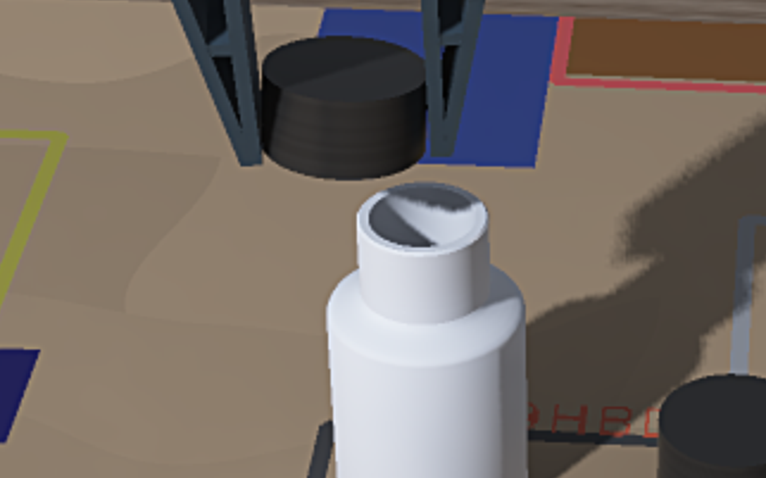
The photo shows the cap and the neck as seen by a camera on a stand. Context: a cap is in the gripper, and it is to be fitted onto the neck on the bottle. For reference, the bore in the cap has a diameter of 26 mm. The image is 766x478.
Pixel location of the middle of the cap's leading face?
(343, 146)
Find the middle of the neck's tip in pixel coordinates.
(422, 216)
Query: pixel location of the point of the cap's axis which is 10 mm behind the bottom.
(345, 93)
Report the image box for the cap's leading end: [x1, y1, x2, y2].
[261, 112, 425, 181]
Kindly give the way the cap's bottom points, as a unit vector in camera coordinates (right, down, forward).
[-0.06, 0.86, 0.50]
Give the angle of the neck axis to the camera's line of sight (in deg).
56 degrees
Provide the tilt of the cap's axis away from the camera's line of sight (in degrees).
65 degrees
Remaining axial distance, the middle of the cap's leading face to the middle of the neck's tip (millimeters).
16.7 mm
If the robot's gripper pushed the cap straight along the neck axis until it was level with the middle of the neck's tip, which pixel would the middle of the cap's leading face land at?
(348, 224)
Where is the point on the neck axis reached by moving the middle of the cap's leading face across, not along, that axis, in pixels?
(419, 138)
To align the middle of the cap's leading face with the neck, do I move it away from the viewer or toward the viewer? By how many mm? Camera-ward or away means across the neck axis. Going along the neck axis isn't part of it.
Away, 1.6 mm
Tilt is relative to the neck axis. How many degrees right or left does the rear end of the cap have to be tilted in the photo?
4° left.
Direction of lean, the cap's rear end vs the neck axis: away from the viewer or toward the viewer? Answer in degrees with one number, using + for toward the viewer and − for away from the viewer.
-8
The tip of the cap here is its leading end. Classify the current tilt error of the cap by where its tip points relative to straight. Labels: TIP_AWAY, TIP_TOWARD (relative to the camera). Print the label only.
TIP_TOWARD
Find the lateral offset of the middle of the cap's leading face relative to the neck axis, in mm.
13.6 mm
